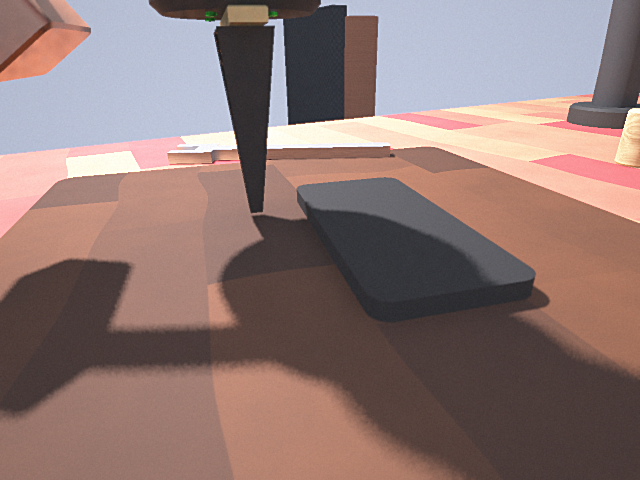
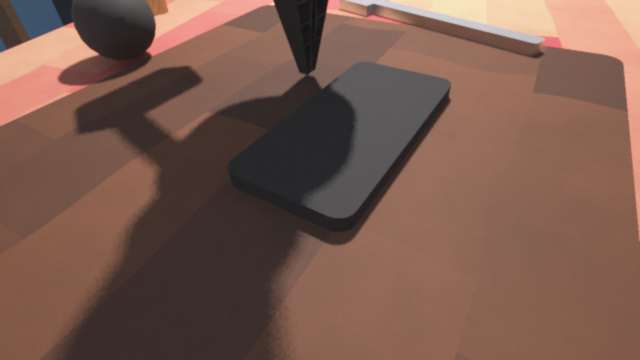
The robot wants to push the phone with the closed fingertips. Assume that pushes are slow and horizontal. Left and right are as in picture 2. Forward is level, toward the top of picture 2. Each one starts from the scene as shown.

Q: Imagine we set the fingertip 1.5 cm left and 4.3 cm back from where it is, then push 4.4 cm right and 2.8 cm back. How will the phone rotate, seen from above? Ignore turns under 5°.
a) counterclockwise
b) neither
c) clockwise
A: b

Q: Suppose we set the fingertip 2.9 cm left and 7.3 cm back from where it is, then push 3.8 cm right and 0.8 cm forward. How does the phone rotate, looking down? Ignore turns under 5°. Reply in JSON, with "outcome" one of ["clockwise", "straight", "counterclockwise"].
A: {"outcome": "straight"}

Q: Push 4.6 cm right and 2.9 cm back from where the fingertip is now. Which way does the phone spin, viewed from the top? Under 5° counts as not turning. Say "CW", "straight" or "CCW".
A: CW

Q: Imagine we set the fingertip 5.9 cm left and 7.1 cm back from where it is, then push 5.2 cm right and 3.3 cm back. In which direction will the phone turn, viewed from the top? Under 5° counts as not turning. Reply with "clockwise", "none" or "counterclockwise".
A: counterclockwise

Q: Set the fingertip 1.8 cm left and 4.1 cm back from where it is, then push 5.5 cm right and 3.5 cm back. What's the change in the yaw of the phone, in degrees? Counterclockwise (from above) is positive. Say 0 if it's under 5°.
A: 0

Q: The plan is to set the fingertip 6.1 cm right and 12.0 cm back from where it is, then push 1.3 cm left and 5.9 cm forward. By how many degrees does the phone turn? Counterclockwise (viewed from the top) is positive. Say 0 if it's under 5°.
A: 15
